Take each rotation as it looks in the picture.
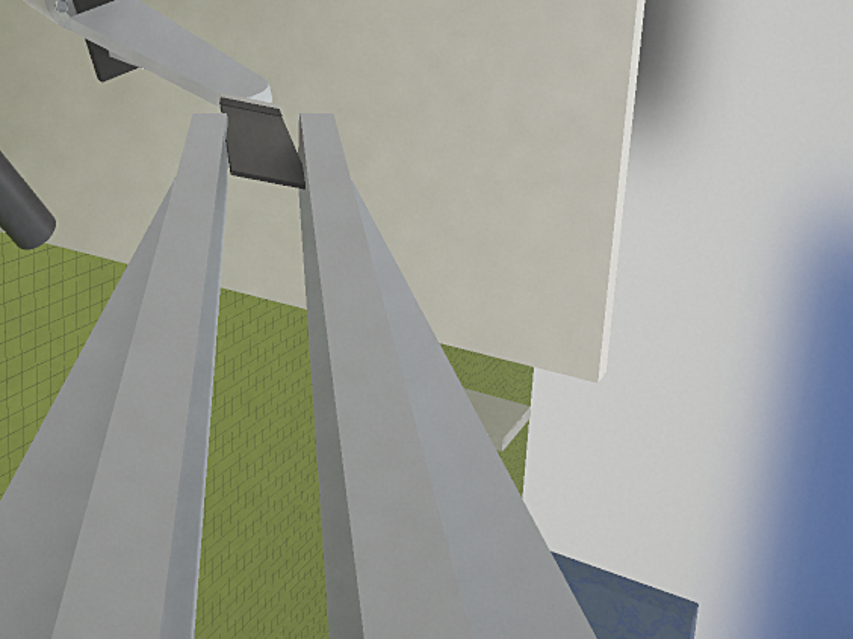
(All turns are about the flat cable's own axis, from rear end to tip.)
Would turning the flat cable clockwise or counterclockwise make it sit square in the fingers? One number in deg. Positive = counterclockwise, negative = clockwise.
+12.4
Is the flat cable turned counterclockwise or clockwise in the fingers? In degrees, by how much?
12.4 deg clockwise
